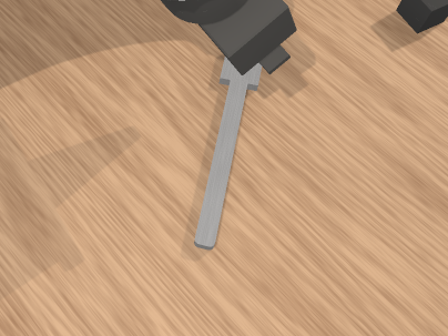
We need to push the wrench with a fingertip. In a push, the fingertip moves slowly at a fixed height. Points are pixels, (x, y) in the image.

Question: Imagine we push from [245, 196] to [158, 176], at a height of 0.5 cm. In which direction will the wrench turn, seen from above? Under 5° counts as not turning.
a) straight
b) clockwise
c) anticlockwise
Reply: b
